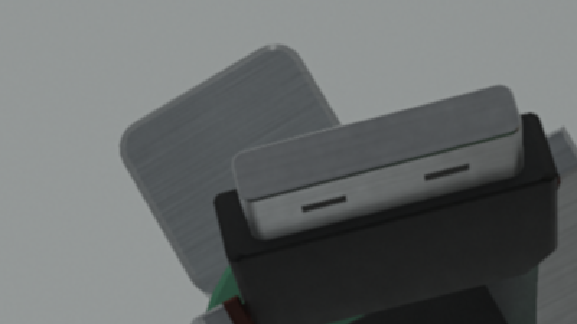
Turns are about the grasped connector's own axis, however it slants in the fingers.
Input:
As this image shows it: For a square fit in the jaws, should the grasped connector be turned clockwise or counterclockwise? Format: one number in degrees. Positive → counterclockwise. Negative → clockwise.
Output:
14.6
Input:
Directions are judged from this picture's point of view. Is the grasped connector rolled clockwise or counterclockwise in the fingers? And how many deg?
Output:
14.6° clockwise
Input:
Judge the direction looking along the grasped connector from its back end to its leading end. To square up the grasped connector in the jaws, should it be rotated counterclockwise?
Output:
no
